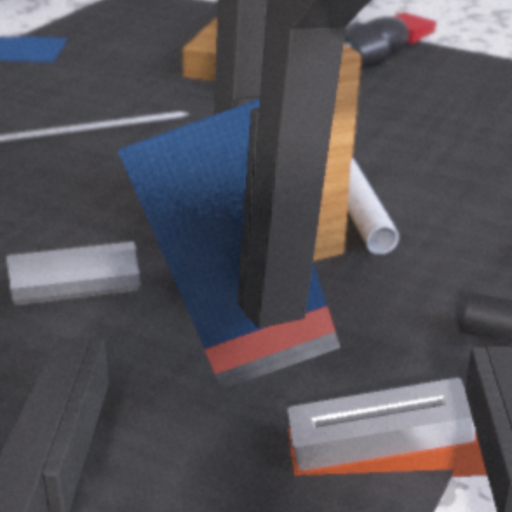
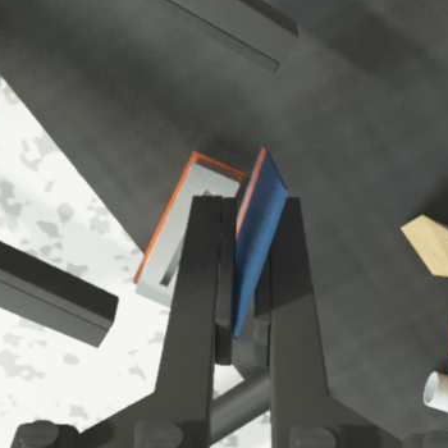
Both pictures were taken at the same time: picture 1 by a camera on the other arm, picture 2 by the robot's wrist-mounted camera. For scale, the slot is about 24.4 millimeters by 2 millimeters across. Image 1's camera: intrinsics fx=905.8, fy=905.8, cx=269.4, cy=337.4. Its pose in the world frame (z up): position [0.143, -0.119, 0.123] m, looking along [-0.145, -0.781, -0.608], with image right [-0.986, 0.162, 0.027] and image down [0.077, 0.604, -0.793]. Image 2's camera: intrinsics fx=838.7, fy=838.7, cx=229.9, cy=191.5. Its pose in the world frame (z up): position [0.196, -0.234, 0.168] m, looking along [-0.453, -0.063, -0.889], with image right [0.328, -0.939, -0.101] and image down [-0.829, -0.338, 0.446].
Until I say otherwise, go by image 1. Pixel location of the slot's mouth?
[378, 411]
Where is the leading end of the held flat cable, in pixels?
[280, 366]
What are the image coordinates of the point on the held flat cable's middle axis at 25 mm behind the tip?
[240, 260]
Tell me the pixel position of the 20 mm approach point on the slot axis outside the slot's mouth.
[369, 328]
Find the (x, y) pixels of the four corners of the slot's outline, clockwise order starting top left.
[313, 419], [442, 397], [444, 404], [315, 426]
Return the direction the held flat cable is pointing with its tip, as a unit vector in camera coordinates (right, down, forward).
[0.28, 0.74, 0.61]
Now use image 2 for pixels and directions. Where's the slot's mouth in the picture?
[185, 239]
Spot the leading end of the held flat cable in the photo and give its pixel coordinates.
[246, 199]
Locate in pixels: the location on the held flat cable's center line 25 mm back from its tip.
[252, 226]
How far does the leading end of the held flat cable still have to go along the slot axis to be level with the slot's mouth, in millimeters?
9 mm
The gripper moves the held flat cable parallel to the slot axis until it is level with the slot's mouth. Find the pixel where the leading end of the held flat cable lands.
[246, 186]
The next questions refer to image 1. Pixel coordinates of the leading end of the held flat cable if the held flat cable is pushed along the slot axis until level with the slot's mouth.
[287, 402]
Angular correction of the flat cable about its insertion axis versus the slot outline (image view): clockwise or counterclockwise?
clockwise
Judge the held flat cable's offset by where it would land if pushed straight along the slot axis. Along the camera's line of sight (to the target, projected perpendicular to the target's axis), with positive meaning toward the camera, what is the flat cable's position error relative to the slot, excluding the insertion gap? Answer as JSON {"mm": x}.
{"mm": -7}
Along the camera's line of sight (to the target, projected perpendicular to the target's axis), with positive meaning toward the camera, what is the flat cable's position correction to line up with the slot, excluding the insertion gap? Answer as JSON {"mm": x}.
{"mm": 7}
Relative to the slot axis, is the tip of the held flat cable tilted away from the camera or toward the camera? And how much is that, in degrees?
1° away
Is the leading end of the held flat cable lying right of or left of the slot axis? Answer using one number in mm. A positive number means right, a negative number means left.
-17
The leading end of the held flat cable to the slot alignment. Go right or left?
right
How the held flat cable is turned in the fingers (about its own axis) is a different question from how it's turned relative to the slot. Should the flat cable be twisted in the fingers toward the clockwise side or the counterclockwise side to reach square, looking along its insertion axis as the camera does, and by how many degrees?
the counterclockwise side, 17 degrees
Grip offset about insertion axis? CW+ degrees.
+17°
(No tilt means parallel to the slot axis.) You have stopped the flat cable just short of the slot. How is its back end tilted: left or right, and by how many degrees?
Left, 7°
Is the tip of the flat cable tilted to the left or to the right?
The tip is tilted to the right.
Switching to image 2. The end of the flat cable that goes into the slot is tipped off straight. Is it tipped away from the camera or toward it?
away
